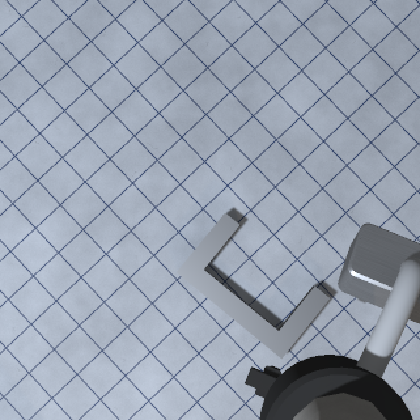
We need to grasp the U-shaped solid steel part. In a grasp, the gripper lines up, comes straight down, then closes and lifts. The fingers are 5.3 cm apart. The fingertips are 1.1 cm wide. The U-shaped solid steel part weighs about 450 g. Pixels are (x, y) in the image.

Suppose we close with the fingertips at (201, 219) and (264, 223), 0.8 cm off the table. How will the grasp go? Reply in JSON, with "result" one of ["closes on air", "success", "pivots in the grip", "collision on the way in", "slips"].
{"result": "pivots in the grip"}
